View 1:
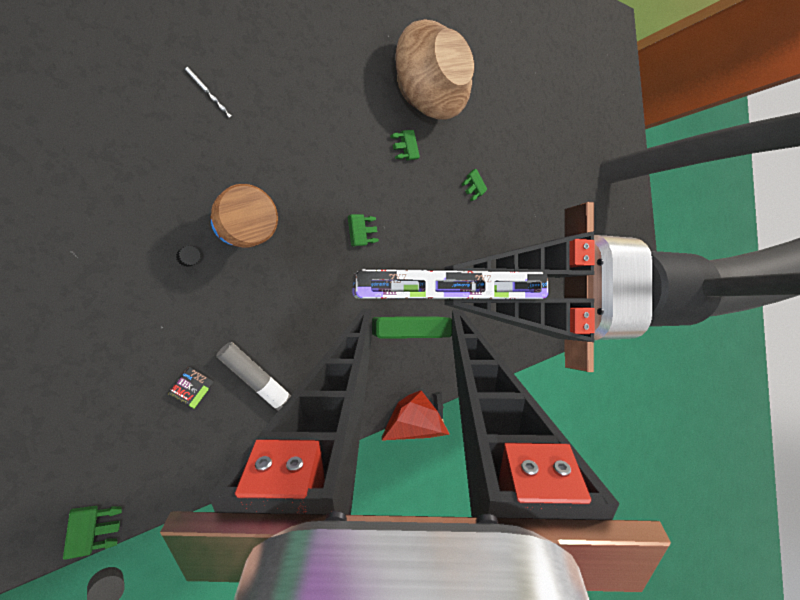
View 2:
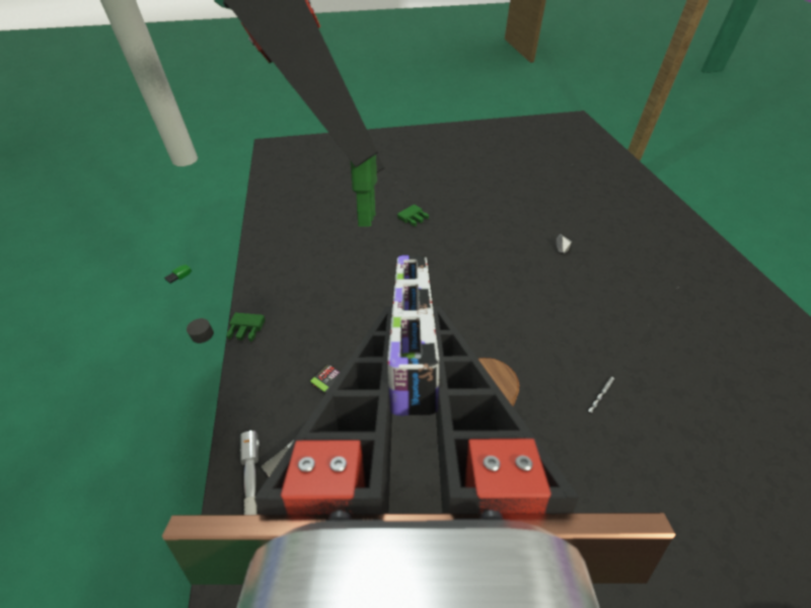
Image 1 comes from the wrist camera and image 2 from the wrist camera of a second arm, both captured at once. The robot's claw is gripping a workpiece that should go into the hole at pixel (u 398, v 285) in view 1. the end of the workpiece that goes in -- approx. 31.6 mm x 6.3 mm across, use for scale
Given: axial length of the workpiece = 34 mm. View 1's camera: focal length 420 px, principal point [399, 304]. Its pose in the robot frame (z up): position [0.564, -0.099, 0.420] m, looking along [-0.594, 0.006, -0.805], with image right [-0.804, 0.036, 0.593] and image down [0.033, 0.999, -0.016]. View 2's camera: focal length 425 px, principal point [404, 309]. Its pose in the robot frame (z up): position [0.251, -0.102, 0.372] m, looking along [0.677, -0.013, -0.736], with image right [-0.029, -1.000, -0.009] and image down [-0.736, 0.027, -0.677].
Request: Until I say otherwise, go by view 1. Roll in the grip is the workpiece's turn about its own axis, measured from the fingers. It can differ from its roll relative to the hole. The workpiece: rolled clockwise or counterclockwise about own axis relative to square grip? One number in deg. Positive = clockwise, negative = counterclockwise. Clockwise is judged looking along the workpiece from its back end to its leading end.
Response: 0
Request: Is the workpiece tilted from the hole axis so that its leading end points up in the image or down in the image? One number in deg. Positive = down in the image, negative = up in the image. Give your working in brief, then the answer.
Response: Leading end at [399, 324]
30 mm back along its center line: [413, 327]
If it were straight, that would be at [413, 327]
The difference has a component of 0.1 px up in the image
At about 2.19 px/mm, that's 0.1 / 2.19 = 0.0 mm
Its back end leans asin(0.0 / 30) = 0° that way
Final answer: 0
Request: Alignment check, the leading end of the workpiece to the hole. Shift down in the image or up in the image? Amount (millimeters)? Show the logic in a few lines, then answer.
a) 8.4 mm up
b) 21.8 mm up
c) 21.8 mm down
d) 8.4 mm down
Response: Leading end at [399, 324], hole at [398, 285]
Gap along the axis ≈ 25.0 mm
Pushed straight in, it lands at [390, 322]
Its miss has a component of 37.2 px down in the image
Scale that way ≈ 1.71 px/mm
Offset = 37.2 / 1.71 = 21.8 mm
Final answer: b
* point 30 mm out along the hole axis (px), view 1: [411, 282]
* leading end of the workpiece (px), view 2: [367, 220]
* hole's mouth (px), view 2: [410, 269]
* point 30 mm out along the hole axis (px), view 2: [409, 211]
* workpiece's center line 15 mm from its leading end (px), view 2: [365, 190]
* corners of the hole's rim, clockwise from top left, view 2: [403, 260], [417, 259], [418, 279], [402, 279]
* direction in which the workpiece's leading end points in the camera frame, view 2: [0.02, 0.92, 0.40]
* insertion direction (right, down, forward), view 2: [0.02, 0.92, 0.40]
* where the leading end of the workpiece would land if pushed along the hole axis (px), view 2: [369, 266]
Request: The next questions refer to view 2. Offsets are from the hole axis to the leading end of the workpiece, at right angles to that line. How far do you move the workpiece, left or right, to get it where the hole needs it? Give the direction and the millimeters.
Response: 21.5 mm right
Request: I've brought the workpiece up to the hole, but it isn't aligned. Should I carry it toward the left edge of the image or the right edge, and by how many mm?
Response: The right edge, 21.5 mm
